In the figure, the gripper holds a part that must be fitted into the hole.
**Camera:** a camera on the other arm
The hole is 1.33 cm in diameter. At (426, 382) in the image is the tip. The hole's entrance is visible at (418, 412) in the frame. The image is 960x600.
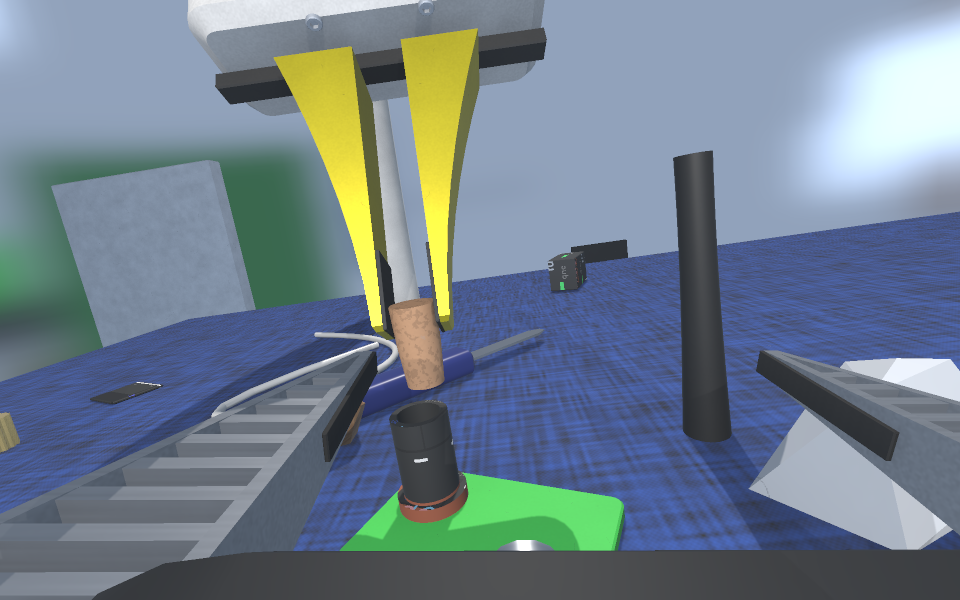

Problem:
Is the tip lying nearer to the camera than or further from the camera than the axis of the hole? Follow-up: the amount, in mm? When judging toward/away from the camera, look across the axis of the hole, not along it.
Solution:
1.4 mm nearer
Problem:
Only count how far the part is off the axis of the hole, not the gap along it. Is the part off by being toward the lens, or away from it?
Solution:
Toward the lens, 1.4 mm.
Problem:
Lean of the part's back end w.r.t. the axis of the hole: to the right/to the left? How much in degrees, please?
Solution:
0 degrees
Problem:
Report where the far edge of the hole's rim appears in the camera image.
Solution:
(417, 404)
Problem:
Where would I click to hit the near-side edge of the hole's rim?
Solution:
(419, 422)
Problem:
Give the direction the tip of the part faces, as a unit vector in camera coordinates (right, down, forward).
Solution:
[0.15, 0.97, 0.18]
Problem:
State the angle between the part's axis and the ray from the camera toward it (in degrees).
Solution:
70
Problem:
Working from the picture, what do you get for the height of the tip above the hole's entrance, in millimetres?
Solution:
9.4
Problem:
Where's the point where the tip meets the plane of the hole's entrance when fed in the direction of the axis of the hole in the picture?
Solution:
(431, 411)
